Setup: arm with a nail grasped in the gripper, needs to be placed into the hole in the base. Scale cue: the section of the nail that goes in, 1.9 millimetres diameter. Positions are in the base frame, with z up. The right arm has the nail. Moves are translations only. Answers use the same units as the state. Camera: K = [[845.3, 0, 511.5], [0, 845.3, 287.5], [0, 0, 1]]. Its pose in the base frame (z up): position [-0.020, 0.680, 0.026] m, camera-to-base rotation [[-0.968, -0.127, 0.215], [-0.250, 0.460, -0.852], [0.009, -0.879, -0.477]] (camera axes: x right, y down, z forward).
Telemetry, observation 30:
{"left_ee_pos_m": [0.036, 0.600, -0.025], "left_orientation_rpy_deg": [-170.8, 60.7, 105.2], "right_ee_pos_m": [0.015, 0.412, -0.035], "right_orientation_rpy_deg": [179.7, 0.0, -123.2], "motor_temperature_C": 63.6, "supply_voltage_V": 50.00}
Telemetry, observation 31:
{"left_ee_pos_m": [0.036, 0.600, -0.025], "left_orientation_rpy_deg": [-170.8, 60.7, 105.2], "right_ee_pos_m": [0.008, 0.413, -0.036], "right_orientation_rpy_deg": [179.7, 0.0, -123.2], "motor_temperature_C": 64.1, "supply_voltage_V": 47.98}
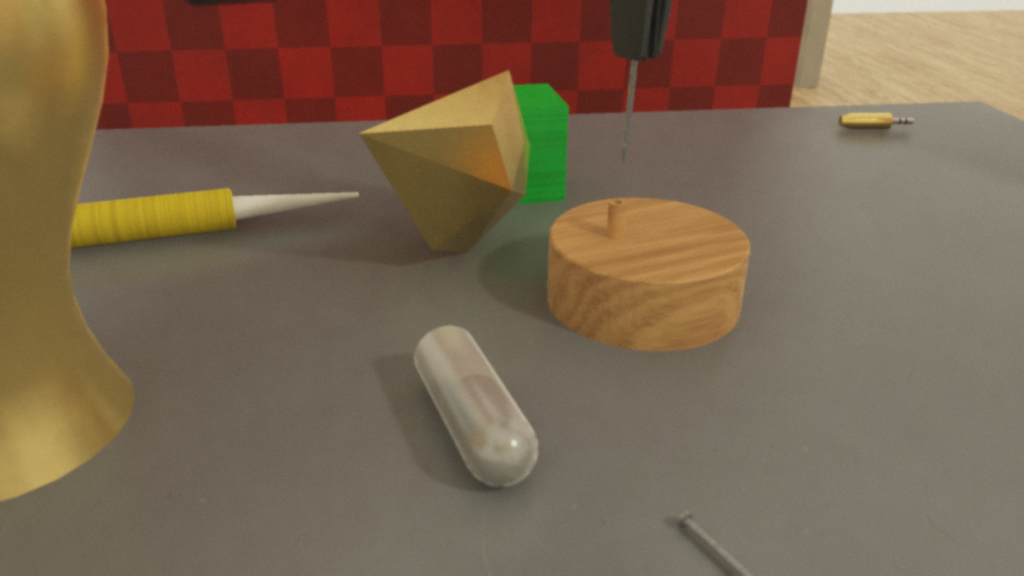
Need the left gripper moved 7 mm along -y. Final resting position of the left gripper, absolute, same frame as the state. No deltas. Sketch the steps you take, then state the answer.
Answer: Now at [0.036, 0.600, -0.025]
Move by [0.000, -0.007, 0.000]
x: 0.036 + 0.000 = 0.036
y: 0.600 - 0.007 = 0.593
z: -0.025 + 0.000 = -0.025
Answer: [0.036, 0.593, -0.025]
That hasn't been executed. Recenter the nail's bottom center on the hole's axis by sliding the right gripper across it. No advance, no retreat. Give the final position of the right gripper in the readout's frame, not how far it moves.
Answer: [0.009, 0.409, -0.036]
